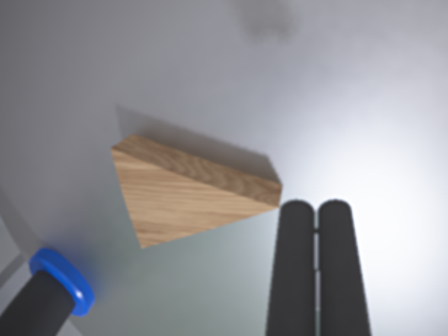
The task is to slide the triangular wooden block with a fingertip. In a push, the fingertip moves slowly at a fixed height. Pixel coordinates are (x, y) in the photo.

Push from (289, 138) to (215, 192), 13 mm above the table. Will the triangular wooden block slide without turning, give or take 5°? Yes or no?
No

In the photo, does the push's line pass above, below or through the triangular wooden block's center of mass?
Below it

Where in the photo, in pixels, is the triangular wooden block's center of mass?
(177, 194)

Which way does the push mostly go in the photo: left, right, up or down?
left
